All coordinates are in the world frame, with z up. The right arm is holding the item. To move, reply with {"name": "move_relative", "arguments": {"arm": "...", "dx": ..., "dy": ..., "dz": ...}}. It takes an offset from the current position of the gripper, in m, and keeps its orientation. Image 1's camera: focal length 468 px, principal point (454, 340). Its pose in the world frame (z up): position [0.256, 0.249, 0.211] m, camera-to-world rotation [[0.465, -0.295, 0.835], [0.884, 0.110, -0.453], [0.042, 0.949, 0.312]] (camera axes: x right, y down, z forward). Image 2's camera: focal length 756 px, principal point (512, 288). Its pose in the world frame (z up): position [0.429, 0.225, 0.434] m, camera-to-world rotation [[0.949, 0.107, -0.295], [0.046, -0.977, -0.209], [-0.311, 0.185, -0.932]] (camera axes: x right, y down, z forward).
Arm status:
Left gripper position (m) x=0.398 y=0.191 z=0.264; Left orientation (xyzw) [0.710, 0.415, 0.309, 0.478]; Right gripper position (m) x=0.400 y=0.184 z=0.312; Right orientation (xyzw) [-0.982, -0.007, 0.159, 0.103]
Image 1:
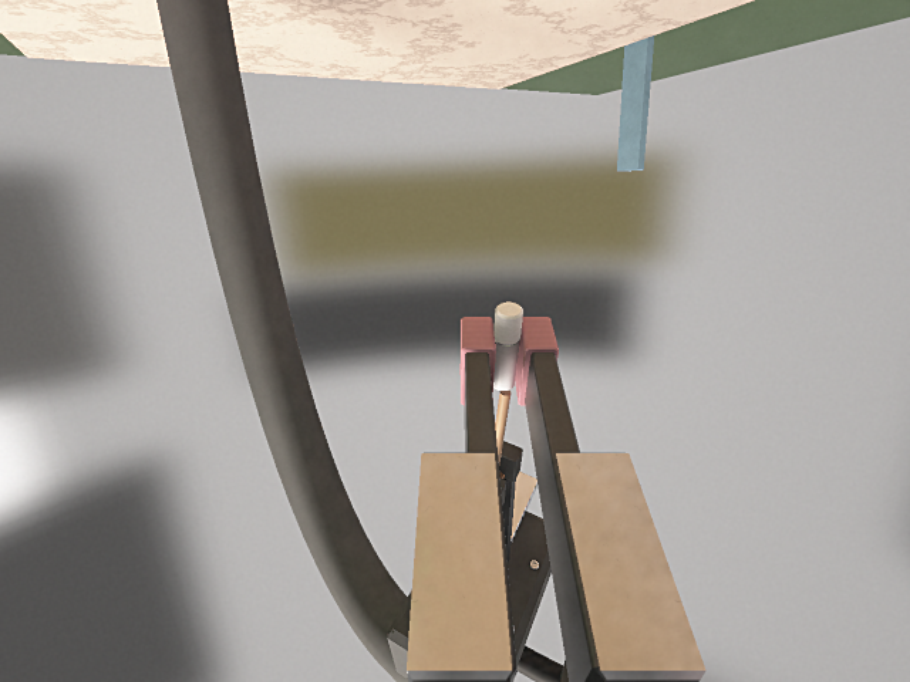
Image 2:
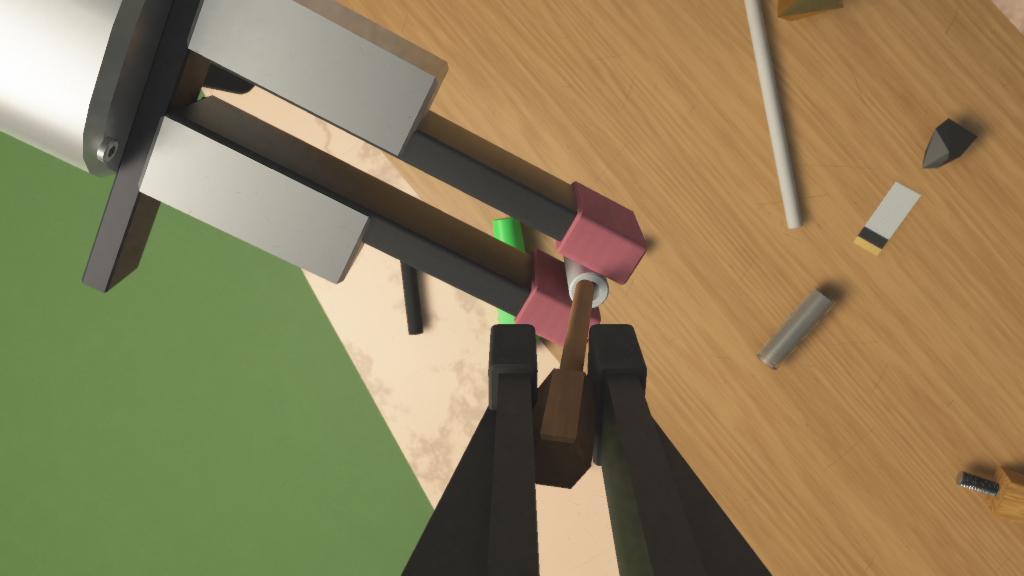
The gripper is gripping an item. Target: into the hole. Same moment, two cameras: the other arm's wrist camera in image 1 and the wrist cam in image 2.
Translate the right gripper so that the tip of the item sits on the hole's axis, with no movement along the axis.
{"name": "move_relative", "arguments": {"arm": "right", "dx": 0.001, "dy": -0.002, "dz": -0.001}}
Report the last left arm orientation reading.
[0.710, 0.415, 0.309, 0.478]
